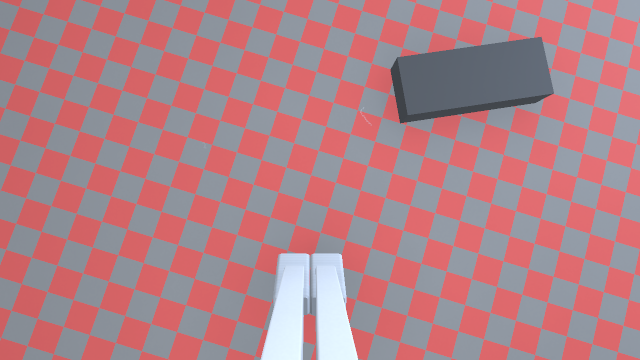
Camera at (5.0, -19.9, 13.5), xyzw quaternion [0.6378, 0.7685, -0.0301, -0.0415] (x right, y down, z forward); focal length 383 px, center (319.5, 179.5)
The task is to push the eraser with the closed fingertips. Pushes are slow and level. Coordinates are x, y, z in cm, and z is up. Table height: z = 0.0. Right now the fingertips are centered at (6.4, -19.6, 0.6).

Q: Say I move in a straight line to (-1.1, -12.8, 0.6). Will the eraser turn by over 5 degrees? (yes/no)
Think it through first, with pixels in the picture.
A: The push goes from (309, 262) to (538, 83).
In the picture, it goes mostly right.
The center of mass is at (468, 81).
The push's line passes below the center of mass.
Pushing right, below the center of mass, turns it counterclockwise.
Answer: yes
